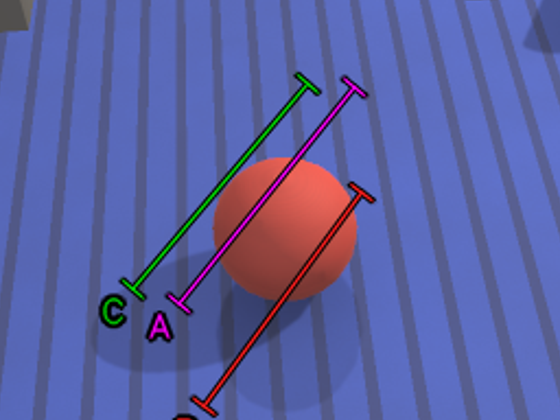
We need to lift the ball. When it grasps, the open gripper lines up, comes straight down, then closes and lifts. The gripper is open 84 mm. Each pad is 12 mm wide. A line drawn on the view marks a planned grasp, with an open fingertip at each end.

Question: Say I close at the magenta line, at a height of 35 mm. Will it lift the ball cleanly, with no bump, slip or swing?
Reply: No.
